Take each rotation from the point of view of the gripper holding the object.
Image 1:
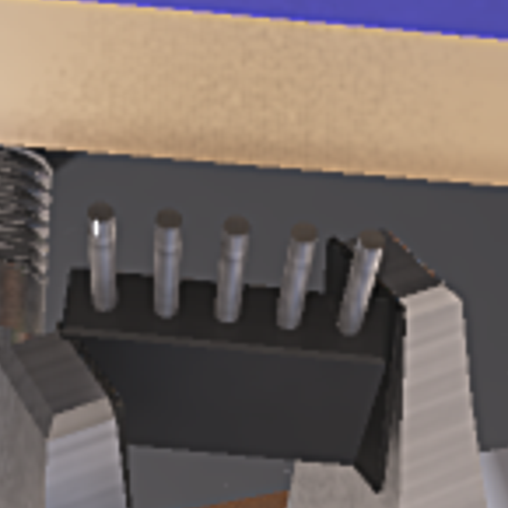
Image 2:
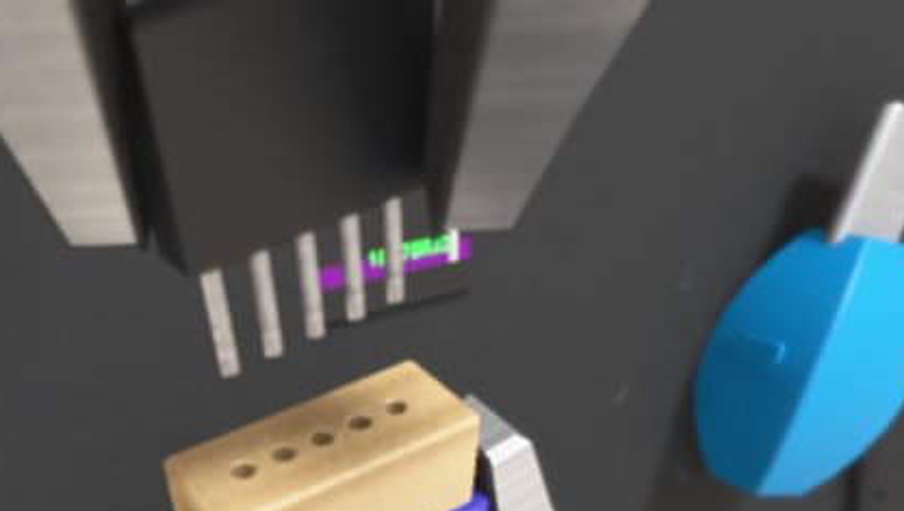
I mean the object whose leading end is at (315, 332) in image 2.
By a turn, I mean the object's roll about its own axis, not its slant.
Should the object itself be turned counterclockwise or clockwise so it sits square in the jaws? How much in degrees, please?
clockwise, 30°
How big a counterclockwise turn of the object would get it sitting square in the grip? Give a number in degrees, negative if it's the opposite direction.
-30
